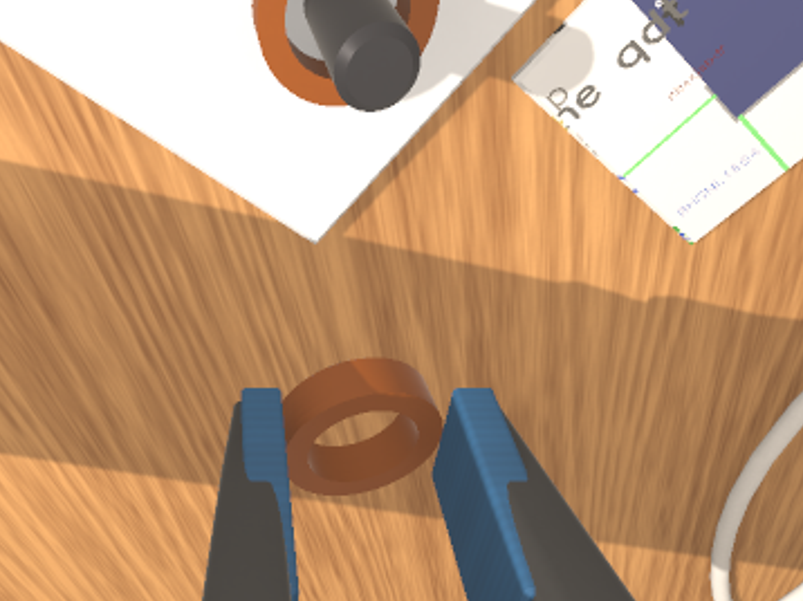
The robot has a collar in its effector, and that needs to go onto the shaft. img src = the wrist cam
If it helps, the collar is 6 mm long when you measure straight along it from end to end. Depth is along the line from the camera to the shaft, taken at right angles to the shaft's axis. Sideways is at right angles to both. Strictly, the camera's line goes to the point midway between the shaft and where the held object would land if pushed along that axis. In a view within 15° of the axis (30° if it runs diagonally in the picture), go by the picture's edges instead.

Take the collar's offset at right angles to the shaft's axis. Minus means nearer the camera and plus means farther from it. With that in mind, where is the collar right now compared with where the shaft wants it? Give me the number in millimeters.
+40.0 mm

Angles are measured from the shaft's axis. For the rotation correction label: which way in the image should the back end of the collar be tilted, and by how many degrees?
Left, 3°

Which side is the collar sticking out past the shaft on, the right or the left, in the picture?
left

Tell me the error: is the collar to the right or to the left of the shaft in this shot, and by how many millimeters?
To the left, 15.7 millimeters

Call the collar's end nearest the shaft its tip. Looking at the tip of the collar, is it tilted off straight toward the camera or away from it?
Toward

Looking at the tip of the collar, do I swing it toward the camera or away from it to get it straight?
Away
